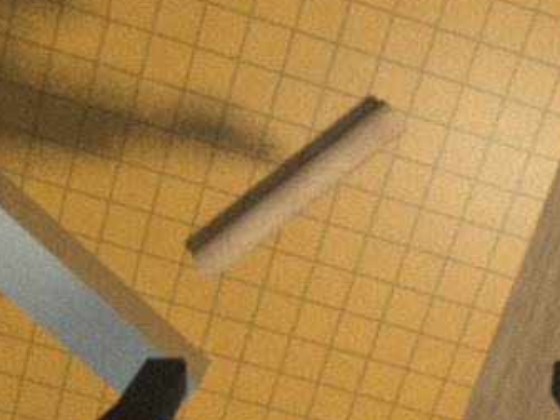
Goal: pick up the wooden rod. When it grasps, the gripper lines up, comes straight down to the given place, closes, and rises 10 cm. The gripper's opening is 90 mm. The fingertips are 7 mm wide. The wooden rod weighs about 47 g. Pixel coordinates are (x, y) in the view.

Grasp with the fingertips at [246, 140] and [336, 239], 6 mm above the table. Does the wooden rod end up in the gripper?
Yes.
